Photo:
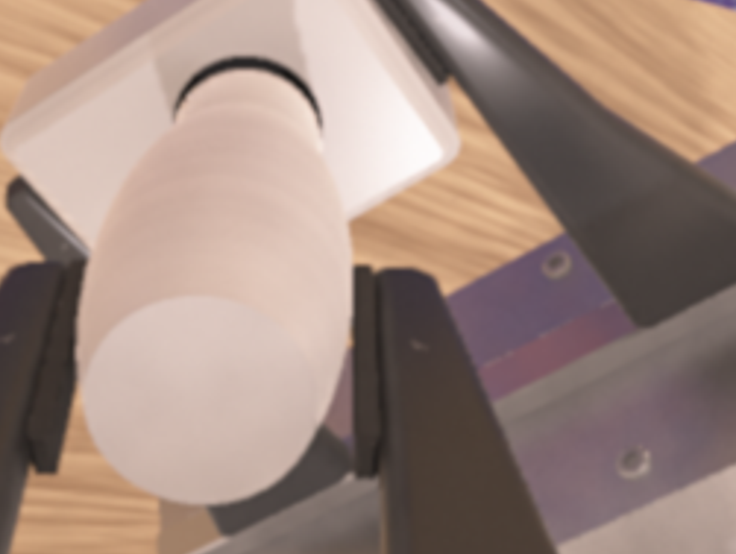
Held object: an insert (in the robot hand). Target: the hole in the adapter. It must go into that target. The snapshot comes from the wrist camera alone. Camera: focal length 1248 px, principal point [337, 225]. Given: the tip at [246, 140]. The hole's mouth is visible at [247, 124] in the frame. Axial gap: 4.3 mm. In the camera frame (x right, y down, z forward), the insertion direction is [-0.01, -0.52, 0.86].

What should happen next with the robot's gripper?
Tilt the insert's rear end 11° away from the viewer, pivoting on its tip. Then guide it straight in.
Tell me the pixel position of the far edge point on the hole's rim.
[240, 188]
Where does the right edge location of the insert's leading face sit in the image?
[315, 149]
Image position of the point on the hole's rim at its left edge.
[173, 115]
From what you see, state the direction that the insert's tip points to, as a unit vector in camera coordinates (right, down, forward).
[-0.02, -0.34, 0.94]
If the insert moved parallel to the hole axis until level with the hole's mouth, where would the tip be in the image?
[248, 123]
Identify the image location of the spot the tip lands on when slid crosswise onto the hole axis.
[245, 140]
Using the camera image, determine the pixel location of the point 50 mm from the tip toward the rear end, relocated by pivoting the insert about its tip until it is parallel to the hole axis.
[213, 426]
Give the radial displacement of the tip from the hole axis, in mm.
0 mm
